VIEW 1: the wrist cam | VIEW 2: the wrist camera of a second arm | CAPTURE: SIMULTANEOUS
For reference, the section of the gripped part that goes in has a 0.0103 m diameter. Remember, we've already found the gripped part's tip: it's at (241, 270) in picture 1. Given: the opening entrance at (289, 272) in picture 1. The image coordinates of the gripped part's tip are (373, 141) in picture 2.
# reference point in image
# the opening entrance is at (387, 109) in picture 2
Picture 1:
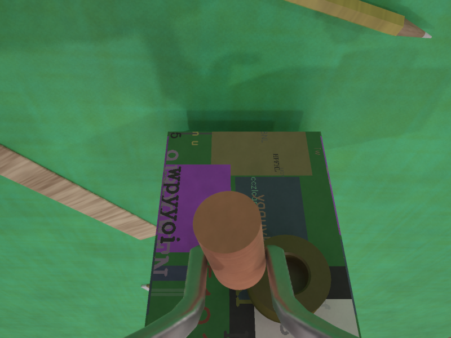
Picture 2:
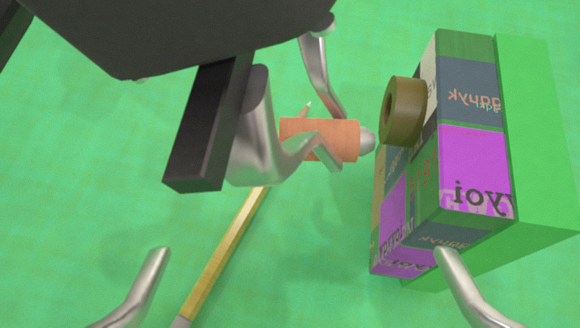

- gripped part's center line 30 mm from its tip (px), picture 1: (227, 225)
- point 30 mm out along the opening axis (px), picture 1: (308, 230)
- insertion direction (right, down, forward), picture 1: [0.00, 0.56, 0.83]
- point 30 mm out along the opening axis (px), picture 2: (304, 97)
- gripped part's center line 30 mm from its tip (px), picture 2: (285, 138)
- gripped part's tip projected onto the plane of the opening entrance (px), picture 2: (386, 143)
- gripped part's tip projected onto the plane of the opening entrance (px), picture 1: (240, 274)
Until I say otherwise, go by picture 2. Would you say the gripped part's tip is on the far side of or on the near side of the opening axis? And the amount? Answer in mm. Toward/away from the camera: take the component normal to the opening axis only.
near side, 8.7 mm
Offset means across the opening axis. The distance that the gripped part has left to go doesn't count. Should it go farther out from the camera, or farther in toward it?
Farther out from the camera, 8.7 mm.
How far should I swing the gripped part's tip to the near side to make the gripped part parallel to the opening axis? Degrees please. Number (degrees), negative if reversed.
4
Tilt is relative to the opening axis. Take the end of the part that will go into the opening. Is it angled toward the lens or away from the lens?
Away from the lens
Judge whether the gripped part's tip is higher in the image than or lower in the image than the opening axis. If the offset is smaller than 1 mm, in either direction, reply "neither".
lower
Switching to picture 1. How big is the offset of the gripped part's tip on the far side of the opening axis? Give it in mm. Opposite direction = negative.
-5.3
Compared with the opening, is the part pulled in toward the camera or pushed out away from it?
Pulled in
